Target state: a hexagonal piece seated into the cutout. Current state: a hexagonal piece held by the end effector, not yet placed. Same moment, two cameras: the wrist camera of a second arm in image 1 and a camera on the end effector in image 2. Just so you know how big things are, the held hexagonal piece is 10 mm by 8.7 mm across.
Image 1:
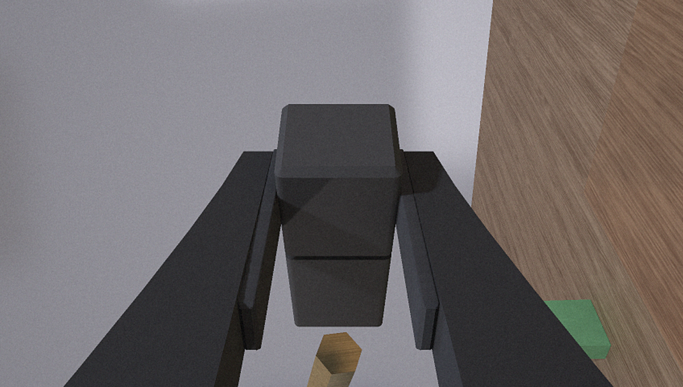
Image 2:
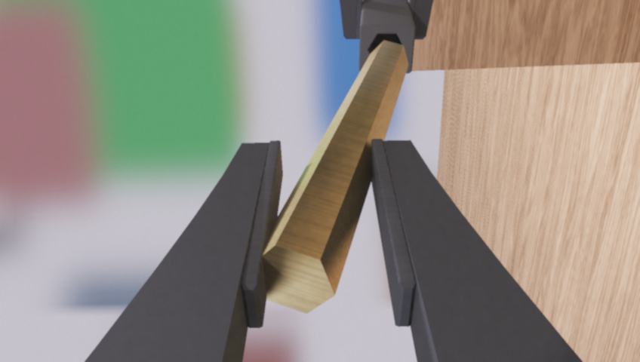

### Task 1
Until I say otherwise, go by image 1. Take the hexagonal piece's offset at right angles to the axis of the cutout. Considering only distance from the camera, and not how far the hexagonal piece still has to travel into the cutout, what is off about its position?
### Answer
It is too close to the camera
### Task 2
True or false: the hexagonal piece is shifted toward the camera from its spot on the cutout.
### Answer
True
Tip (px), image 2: (389, 59)
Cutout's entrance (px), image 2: (386, 49)
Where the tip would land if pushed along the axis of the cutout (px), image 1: (339, 307)
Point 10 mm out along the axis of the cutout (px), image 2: (387, 61)
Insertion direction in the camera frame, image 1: [0.00, -0.68, -0.73]
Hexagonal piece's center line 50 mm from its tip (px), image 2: (348, 152)
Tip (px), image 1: (339, 352)
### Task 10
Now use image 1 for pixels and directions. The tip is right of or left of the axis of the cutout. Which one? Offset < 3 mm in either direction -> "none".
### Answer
none
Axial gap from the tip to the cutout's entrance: 18.3 mm
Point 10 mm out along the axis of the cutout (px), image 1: (338, 319)
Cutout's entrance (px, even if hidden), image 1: (338, 293)
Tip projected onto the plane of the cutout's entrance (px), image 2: (387, 39)
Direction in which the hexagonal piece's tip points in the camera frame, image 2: [0.26, -0.51, 0.82]
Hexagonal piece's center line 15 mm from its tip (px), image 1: (328, 381)
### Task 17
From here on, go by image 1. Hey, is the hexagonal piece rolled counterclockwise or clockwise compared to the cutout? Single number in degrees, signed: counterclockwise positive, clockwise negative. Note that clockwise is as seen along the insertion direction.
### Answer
-12
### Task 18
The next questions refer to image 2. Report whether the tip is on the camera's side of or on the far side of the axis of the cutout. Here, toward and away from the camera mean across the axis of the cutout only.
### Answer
Camera's side
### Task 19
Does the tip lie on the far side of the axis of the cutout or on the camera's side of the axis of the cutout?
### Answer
Camera's side
